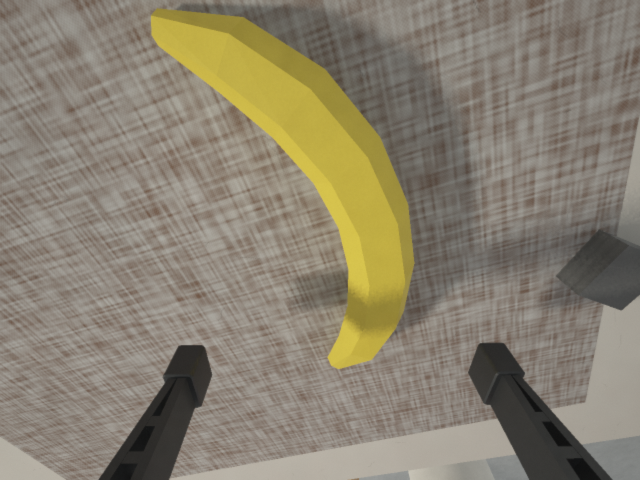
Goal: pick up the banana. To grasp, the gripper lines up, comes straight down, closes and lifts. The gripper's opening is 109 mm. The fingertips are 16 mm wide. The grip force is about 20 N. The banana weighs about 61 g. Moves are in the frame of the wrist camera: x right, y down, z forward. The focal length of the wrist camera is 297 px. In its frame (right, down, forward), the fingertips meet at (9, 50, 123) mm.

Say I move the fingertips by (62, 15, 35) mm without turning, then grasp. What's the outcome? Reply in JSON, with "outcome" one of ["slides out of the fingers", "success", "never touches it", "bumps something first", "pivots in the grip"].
{"outcome": "bumps something first"}

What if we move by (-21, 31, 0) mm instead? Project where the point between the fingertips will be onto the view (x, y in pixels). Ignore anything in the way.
(290, 435)

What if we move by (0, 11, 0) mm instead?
(341, 385)

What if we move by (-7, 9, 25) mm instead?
(323, 356)

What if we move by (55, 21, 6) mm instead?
(466, 402)
